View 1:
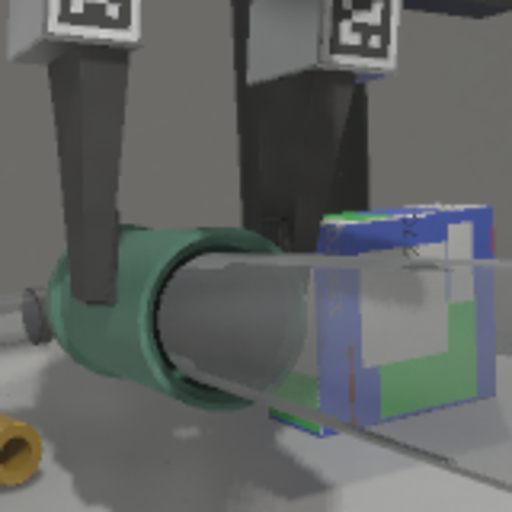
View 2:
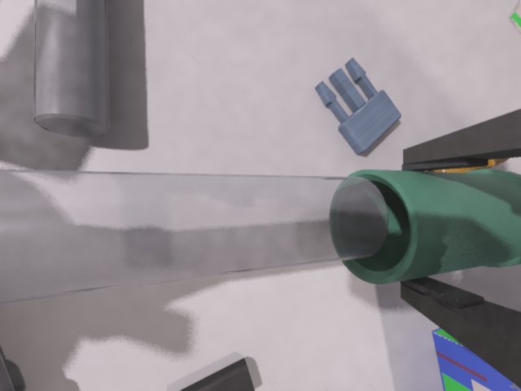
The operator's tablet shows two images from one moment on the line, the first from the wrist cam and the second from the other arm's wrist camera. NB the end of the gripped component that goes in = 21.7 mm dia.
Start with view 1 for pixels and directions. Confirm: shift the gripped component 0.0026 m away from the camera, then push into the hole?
Yes. It's already straight, so go ahead.
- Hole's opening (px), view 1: (225,319)
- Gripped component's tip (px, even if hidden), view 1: (217,318)
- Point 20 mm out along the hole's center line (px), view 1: (282,329)
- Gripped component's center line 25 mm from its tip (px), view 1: (291,331)
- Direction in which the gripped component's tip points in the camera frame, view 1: [-0.32, -0.02, 0.95]
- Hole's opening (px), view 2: (363,225)
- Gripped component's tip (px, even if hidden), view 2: (357,216)
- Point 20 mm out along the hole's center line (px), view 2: (300,229)
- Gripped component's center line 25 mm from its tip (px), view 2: (273,220)
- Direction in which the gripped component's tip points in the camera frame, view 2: [0.94, -0.01, 0.34]
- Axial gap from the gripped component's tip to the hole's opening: 0.0025 m
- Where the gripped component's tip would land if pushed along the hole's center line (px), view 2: (364,216)
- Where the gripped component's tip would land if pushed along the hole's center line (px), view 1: (211,316)
